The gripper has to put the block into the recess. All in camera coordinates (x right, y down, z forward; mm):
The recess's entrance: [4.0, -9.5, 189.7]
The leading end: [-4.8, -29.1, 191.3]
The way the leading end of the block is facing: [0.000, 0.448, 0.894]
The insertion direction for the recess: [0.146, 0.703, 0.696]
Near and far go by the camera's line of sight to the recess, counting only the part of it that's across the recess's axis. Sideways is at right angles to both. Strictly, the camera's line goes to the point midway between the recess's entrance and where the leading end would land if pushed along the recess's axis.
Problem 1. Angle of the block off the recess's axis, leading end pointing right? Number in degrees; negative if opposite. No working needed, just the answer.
-5.7
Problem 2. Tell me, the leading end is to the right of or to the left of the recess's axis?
Left
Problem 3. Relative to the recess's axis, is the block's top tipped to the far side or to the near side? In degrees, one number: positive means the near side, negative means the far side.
19.6
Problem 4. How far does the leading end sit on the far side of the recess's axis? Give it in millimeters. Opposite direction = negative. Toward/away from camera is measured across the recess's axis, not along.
15.6
